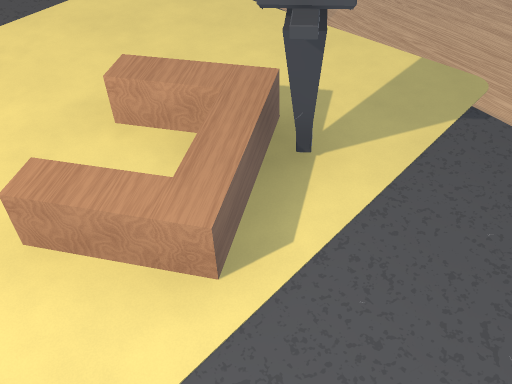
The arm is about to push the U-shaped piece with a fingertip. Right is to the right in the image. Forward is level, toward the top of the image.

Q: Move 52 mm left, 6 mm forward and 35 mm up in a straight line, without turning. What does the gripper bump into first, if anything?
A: The U-shaped piece
